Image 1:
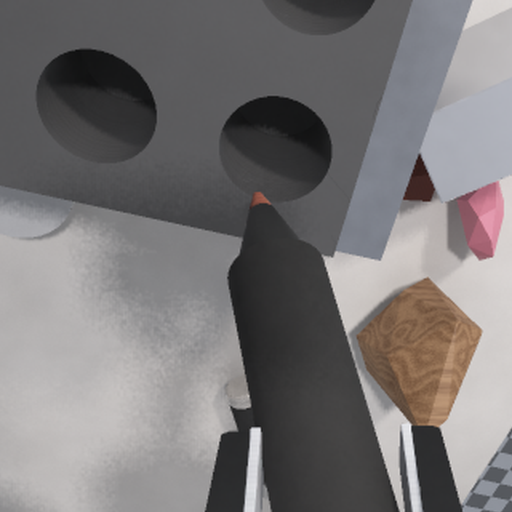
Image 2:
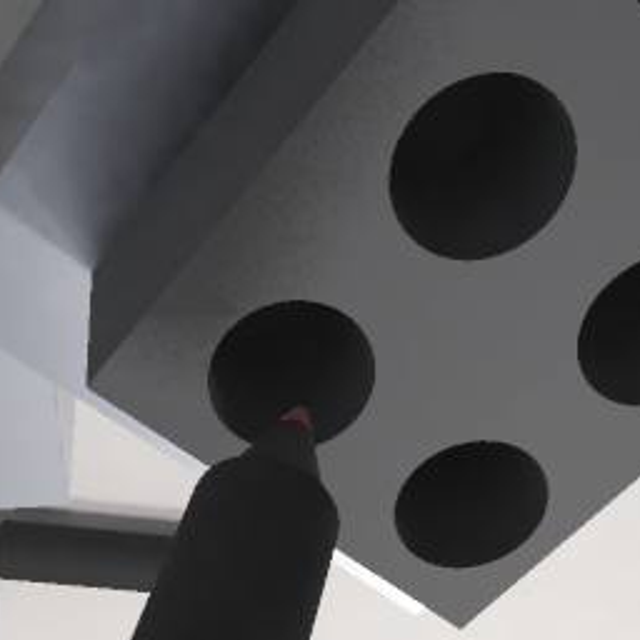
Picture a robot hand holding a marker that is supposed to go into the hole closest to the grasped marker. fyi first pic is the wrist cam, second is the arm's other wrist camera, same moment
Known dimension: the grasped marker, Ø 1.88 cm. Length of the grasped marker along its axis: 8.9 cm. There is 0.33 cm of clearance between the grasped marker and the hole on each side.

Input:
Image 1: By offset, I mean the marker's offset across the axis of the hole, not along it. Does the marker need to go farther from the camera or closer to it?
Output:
Closer to the camera, by 2.8 mm.

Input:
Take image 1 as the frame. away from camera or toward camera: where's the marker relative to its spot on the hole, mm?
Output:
away from camera, 2.8 mm

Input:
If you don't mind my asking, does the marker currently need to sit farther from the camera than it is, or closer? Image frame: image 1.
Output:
closer

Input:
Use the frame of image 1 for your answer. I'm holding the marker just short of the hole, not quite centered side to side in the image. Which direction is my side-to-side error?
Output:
Leftward.

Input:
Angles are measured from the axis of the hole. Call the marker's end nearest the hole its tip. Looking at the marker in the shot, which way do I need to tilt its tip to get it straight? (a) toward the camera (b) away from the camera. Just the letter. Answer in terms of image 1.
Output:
b

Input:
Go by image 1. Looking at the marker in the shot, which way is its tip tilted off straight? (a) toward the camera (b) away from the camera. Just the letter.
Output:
a

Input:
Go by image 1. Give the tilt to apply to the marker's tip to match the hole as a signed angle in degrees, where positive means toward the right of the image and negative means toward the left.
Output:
+13.5°

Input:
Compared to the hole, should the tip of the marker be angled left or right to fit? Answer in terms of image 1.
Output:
Right.
